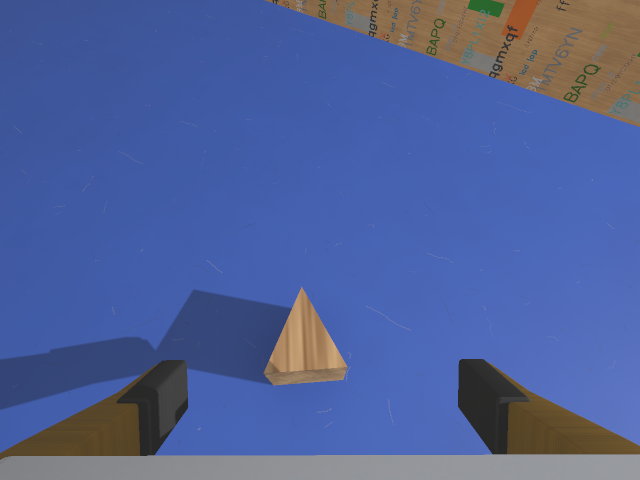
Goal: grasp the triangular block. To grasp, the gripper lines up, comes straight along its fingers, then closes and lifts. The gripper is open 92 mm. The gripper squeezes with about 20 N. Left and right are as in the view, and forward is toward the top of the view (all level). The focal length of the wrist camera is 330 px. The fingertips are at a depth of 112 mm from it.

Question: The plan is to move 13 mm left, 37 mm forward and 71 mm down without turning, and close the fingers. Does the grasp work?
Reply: Yes.

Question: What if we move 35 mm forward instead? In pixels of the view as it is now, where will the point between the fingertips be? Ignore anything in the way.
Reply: (322, 289)

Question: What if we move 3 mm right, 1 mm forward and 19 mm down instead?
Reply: (329, 387)
